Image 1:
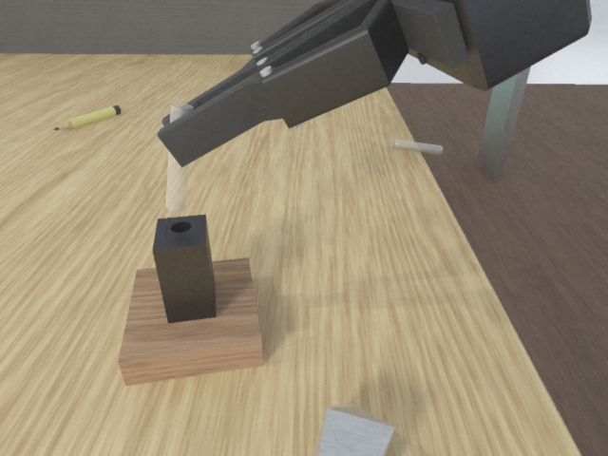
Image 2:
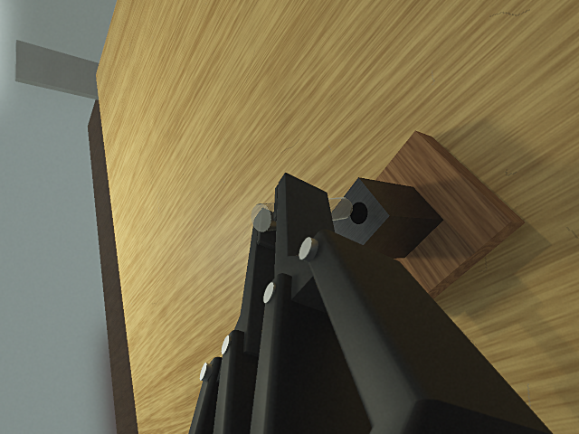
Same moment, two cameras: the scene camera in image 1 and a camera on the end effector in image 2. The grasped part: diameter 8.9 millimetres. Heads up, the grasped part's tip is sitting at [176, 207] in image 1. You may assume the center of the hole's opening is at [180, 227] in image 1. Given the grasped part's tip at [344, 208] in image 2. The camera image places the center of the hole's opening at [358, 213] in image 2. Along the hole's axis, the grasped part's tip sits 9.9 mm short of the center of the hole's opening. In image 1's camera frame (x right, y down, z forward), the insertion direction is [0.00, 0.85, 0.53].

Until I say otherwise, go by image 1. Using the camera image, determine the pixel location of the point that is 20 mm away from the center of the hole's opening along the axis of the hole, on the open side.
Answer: [174, 189]
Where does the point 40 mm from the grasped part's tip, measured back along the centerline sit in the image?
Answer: [181, 122]
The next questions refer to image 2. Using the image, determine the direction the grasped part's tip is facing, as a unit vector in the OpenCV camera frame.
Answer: [0.66, -0.08, 0.75]
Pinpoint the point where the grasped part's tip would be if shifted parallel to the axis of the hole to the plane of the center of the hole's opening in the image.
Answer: [359, 209]
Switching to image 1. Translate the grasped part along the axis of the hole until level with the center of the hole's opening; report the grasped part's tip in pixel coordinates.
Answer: [179, 225]
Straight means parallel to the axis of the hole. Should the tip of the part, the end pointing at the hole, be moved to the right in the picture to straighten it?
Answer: Yes
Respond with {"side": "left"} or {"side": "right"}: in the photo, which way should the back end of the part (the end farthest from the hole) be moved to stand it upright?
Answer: {"side": "left"}
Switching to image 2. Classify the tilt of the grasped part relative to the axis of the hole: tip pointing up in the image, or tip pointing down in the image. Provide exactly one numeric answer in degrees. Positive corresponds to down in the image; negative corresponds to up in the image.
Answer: -6
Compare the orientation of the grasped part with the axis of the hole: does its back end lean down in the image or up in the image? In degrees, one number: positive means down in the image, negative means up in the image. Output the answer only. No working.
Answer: 6
